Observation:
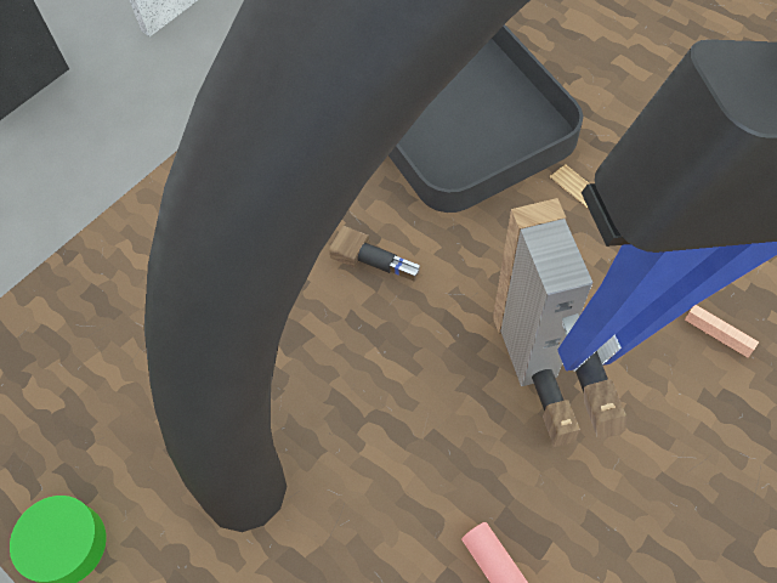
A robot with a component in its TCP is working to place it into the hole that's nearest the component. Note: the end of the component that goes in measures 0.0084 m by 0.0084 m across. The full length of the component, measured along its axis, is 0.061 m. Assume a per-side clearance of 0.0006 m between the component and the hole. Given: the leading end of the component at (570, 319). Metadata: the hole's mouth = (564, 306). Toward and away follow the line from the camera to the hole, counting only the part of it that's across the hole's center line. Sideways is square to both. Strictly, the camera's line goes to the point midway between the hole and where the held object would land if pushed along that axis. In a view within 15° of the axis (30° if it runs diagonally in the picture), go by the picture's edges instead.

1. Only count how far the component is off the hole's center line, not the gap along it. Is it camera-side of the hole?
Yes.

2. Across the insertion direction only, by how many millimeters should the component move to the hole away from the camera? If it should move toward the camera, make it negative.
+2.6 mm

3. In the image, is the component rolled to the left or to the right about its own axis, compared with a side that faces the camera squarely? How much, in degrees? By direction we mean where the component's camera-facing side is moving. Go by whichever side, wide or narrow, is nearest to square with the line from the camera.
Hard to tell from this view: probably between 1° right and 36° right. I'd look again from closer, or from another side.

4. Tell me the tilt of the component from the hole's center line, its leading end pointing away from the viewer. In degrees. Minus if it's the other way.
+5

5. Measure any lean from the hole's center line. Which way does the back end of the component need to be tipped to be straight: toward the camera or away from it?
The back end needs to be tipped away from the camera.

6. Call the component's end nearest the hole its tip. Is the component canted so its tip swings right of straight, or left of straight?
Right

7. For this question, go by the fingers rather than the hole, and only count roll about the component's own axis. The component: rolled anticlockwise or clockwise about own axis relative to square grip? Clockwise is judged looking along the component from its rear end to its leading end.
anticlockwise

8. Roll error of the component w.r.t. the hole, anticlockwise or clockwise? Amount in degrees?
Unclear from this view: somewhere between 1° anticlockwise and 35° anticlockwise. I'd look again from closer, or from another side.
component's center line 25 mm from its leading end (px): (586, 361)
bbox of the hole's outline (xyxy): [554, 300, 574, 312]
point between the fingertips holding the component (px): (582, 358)
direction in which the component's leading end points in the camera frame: [-0.20, -0.82, 0.54]
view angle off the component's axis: 63°
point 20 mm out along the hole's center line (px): (578, 340)
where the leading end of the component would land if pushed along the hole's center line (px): (564, 304)
